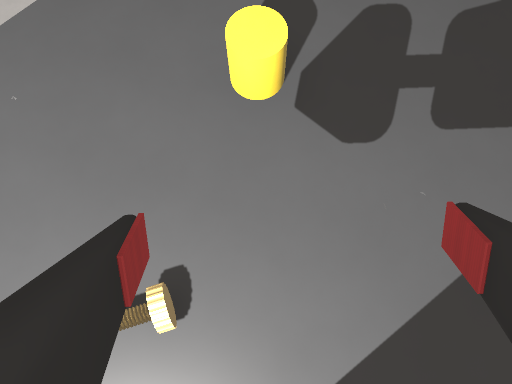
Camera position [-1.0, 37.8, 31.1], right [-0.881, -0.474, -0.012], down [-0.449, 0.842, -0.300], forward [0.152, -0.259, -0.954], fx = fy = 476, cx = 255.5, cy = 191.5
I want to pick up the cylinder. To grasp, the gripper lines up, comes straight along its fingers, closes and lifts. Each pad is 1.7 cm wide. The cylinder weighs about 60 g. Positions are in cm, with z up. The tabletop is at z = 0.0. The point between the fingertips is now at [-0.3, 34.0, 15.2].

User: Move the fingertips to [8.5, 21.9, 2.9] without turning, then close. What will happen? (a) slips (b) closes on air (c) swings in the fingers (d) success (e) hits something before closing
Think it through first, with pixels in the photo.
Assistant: Open fingertips: [174, 60] and [322, 54]
Their height above the table: 2.9 cm
Way in: clear.
The fingers overlap it by 2.9 cm from their tips.
Width at the pads: 3.9 cm
Once gripped, the pads press on it head-on.
Weight: about 60 g
Center of mass: [256, 55]
The pads can hold that.
Answer: d
